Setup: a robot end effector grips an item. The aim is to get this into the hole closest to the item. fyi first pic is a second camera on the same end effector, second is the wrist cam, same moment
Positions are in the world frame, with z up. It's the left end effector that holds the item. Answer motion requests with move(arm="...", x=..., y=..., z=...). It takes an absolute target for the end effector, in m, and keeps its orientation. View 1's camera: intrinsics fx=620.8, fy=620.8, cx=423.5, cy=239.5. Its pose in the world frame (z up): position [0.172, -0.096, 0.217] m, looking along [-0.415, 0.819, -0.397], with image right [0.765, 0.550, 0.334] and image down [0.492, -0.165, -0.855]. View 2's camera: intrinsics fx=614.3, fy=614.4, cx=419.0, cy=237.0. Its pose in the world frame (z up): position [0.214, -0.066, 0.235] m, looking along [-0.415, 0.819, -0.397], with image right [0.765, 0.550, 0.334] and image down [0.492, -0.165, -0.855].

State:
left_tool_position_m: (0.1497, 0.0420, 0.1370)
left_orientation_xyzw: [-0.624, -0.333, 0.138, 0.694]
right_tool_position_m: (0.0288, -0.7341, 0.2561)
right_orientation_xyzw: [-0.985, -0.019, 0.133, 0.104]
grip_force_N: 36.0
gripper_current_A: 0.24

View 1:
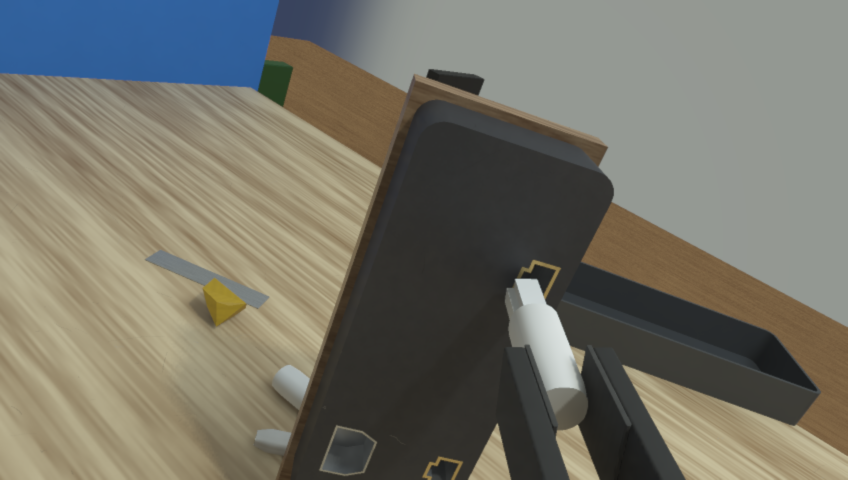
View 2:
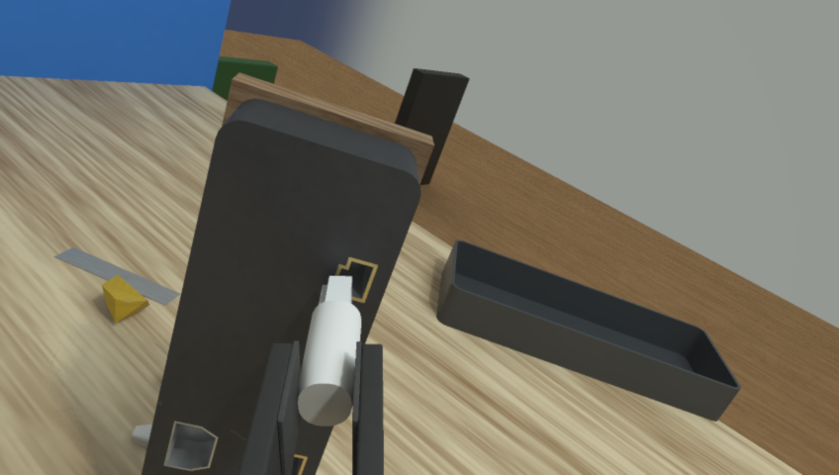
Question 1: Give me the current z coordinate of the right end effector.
0.2561
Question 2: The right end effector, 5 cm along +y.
move(arm="right", x=0.0288, y=-0.6841, z=0.2561)
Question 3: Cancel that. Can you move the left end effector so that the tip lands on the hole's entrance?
move(arm="left", x=0.1506, y=0.0472, z=0.1404)
